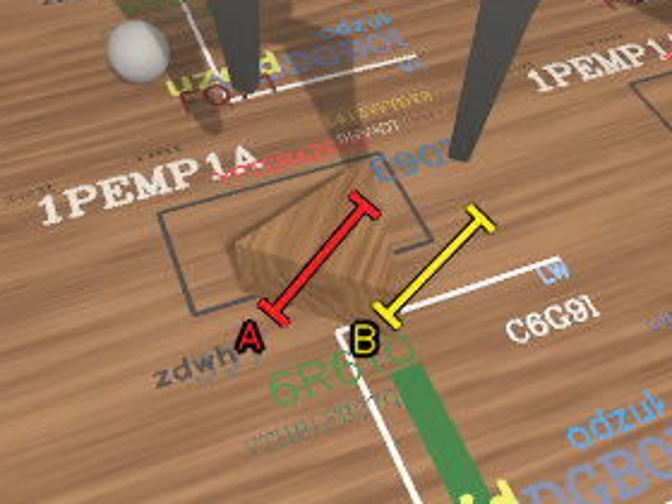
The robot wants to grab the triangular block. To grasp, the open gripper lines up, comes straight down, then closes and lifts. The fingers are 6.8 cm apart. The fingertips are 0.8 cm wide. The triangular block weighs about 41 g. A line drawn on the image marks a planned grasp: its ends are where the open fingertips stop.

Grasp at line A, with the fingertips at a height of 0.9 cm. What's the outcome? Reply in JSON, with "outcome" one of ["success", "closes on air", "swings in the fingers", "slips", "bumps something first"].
{"outcome": "bumps something first"}
